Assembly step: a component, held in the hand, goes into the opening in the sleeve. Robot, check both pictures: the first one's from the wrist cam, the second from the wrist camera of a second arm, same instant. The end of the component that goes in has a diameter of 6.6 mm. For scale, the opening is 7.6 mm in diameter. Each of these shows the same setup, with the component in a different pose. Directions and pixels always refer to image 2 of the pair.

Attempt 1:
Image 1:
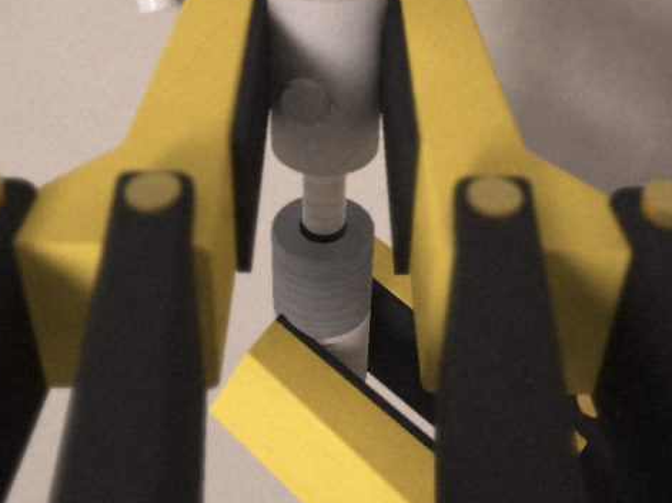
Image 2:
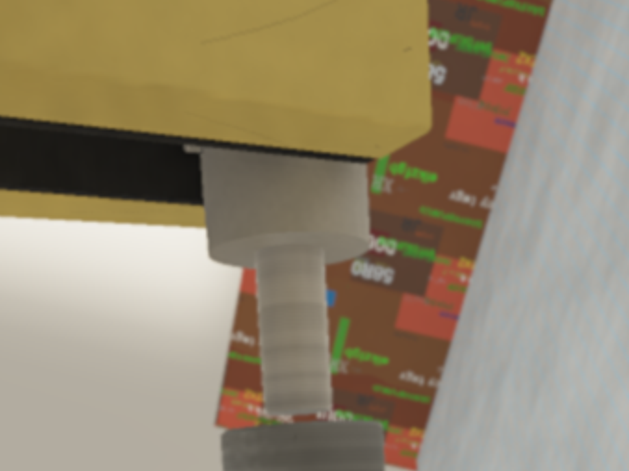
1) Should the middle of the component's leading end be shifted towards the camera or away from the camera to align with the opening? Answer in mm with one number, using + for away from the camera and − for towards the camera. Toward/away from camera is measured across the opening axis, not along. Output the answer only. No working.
0.2
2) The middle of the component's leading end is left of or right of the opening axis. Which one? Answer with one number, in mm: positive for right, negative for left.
-0.2
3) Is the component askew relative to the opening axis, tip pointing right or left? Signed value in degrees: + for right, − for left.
0
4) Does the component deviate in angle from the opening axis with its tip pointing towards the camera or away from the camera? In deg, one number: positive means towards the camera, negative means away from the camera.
0
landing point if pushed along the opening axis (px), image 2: [299, 427]

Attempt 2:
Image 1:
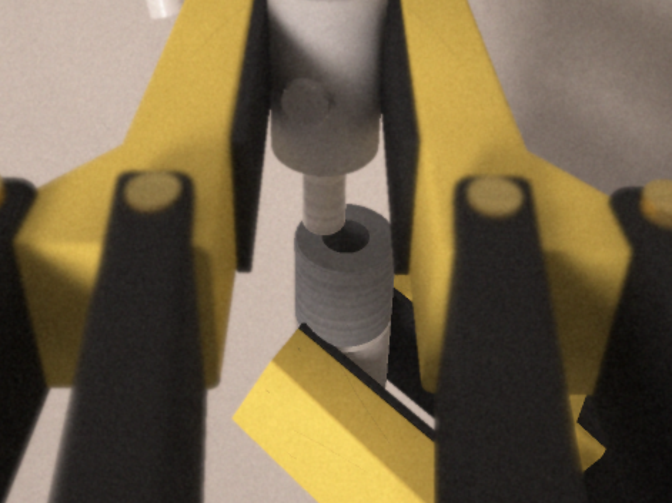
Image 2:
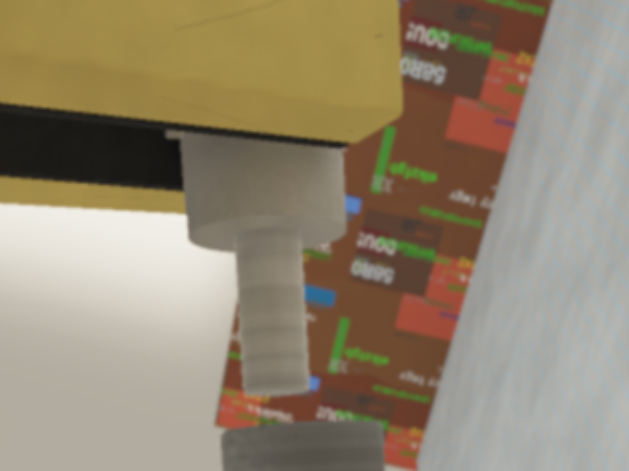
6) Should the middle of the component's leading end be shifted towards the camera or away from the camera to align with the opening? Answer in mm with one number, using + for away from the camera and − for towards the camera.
-2.7
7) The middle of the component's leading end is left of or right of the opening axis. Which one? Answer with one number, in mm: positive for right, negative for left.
-2.3
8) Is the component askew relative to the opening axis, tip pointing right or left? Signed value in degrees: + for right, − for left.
0
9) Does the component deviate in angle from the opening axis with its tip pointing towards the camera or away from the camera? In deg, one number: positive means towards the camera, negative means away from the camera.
0
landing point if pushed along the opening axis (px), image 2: [279, 430]

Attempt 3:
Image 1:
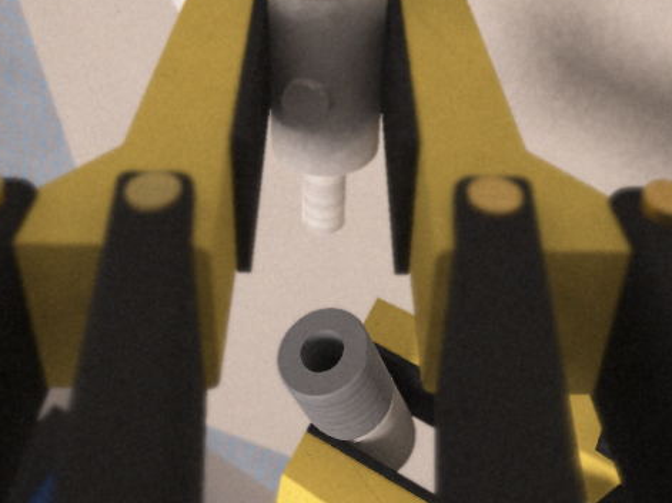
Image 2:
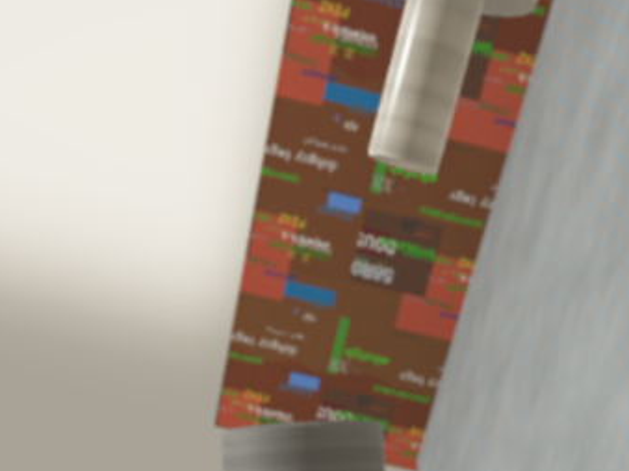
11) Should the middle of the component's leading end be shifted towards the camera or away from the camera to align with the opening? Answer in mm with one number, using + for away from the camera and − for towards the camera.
2.3
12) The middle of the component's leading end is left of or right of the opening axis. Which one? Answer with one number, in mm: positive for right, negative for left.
10.9
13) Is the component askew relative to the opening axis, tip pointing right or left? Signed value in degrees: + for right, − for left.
-19
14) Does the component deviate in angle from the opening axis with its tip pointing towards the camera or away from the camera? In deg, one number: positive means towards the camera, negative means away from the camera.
-10
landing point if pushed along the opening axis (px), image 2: [413, 419]

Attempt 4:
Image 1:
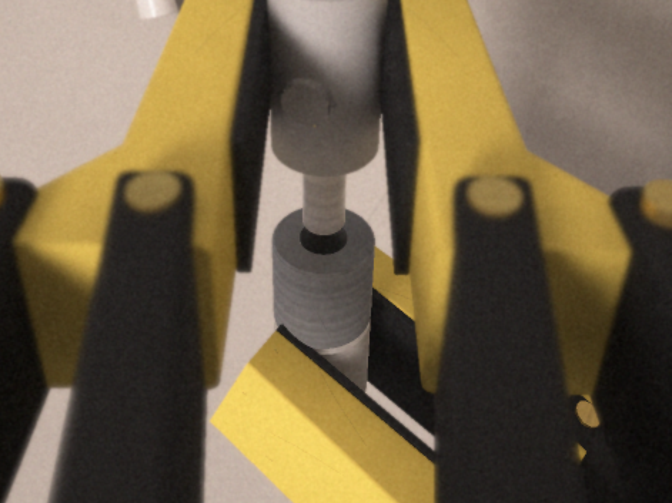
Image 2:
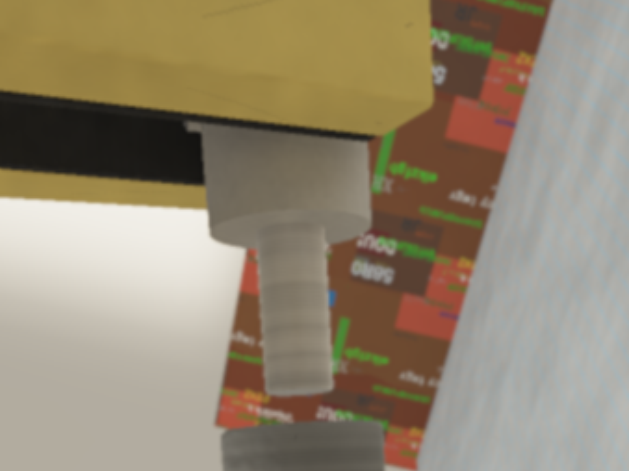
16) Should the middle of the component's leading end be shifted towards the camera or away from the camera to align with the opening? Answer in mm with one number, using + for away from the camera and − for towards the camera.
0.0
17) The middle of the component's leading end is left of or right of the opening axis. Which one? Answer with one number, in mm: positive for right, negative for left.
0.0
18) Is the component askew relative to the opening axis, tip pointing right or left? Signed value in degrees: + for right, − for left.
0
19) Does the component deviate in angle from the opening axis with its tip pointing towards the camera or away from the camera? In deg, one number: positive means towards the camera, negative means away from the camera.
0
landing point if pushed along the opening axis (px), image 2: [301, 427]

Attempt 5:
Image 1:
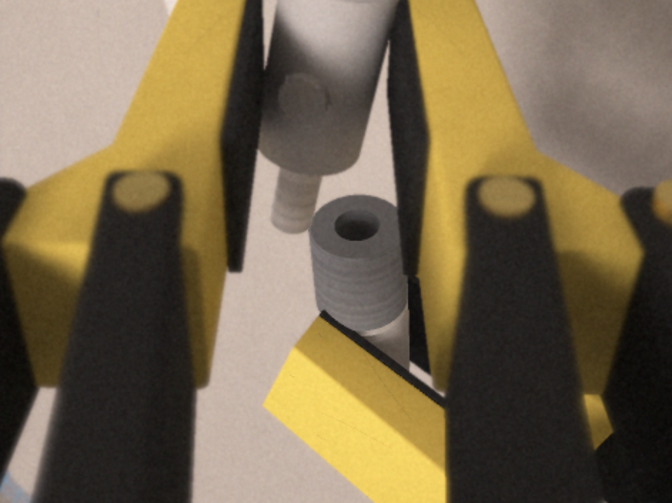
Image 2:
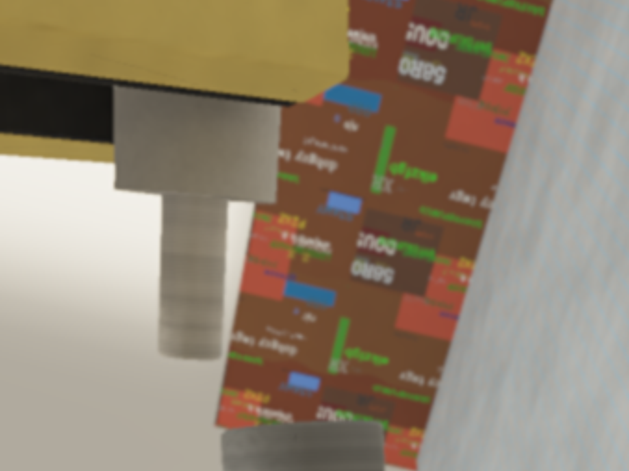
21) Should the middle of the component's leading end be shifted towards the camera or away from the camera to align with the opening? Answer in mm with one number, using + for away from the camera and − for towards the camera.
-5.9
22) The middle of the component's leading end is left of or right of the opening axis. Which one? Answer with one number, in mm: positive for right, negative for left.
-10.7
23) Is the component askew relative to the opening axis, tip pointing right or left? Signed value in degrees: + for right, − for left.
-7
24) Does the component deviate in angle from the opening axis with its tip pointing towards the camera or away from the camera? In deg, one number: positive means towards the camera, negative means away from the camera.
-13
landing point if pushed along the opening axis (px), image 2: [195, 437]

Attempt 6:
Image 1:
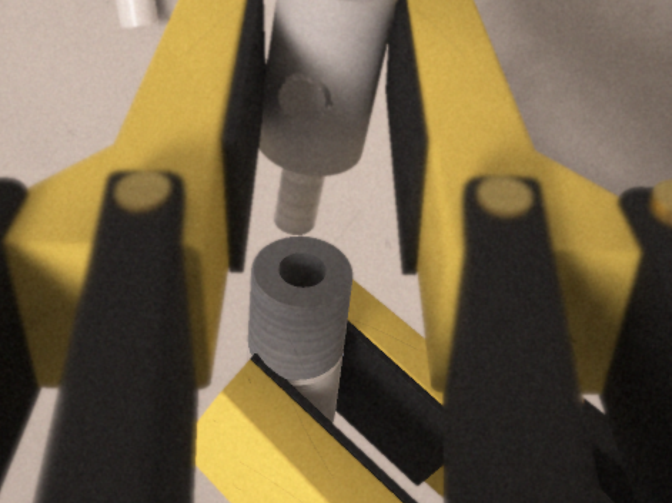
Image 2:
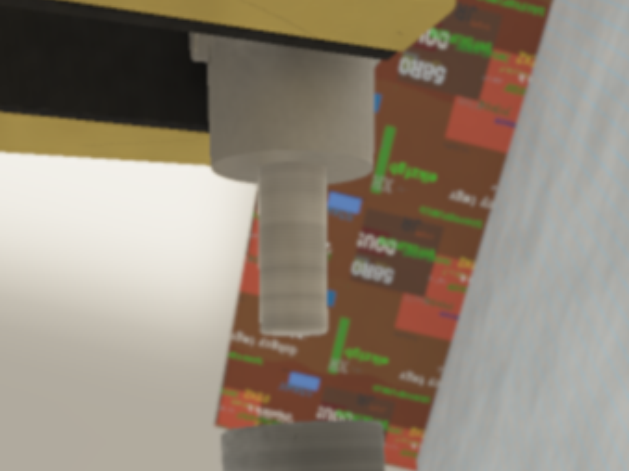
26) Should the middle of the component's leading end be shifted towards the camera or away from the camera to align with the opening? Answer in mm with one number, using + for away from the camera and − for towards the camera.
-2.0
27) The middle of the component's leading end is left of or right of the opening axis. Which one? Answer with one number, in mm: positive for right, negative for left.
-0.2
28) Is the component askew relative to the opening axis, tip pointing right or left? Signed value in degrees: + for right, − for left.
-3
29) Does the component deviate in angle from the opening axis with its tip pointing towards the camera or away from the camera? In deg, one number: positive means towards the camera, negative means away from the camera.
-4
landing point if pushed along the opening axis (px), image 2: [299, 429]
